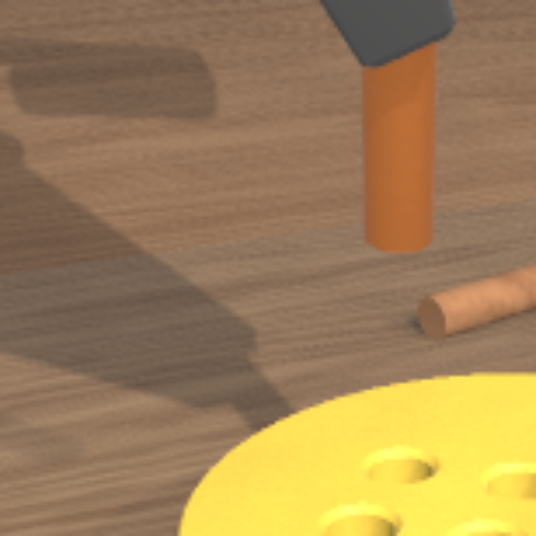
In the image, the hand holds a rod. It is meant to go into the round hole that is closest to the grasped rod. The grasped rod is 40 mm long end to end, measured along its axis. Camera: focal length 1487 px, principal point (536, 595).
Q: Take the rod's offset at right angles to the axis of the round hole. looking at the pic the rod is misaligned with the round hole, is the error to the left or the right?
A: to the right
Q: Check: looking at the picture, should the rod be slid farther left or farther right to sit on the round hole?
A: Farther left
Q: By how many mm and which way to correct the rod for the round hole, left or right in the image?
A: 0.9 mm left
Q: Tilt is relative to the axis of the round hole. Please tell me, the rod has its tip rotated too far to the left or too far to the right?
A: Too far to the left.
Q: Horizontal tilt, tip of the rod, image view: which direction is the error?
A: Left
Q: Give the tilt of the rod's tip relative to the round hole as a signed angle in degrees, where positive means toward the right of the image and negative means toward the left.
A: -2°
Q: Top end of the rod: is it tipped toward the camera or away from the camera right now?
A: toward
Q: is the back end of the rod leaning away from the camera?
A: no
